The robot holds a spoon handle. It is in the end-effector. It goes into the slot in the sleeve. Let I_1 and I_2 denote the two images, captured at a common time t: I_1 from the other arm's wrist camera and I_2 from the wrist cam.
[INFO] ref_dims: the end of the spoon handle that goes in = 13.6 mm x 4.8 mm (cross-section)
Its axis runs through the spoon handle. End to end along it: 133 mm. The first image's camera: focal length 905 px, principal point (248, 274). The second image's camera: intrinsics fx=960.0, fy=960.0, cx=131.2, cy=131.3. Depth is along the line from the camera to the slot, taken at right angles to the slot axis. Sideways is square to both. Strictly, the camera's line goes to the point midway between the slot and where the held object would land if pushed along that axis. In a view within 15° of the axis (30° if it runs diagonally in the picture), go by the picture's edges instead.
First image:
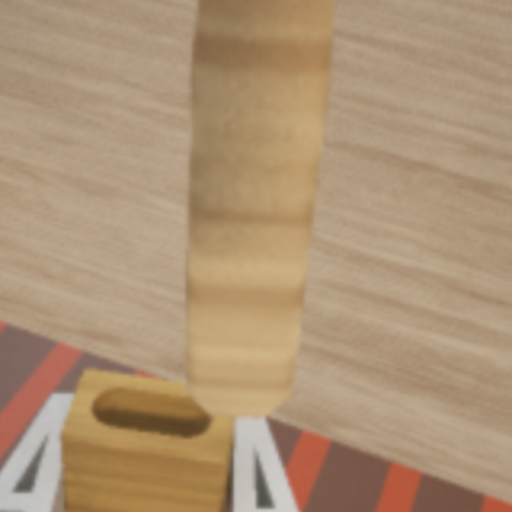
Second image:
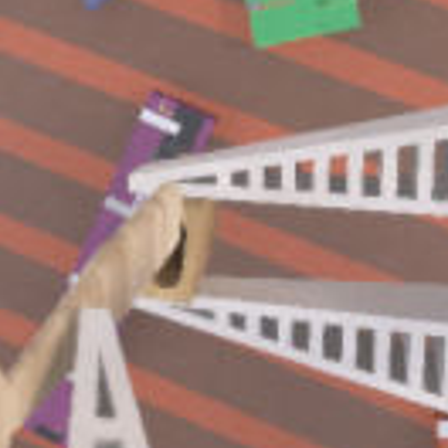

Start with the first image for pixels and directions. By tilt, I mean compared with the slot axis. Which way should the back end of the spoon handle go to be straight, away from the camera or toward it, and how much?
Toward the camera, 4 degrees.

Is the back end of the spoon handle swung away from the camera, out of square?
Yes

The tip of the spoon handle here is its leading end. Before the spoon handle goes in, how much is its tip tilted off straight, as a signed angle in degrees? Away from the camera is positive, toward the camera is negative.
-4°

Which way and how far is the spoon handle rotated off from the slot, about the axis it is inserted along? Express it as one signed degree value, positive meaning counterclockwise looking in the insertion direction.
+5°

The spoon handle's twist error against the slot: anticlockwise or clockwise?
The twist error is anticlockwise.

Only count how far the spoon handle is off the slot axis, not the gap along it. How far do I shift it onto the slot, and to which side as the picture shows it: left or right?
10.6 mm to the left

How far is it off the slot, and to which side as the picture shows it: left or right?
10.6 mm to the right

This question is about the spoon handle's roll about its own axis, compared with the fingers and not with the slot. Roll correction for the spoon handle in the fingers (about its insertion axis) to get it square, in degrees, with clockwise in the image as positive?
6°

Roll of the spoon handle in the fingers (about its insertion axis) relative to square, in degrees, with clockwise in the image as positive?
-6°

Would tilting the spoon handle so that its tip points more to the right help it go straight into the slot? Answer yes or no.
no

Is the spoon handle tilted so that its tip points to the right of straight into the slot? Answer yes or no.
yes

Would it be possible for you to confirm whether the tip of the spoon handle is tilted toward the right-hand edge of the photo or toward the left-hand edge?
It is tilted toward the right-hand edge.

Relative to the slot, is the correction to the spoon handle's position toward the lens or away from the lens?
Away from the lens

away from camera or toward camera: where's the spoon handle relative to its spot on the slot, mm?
toward camera, 1.5 mm
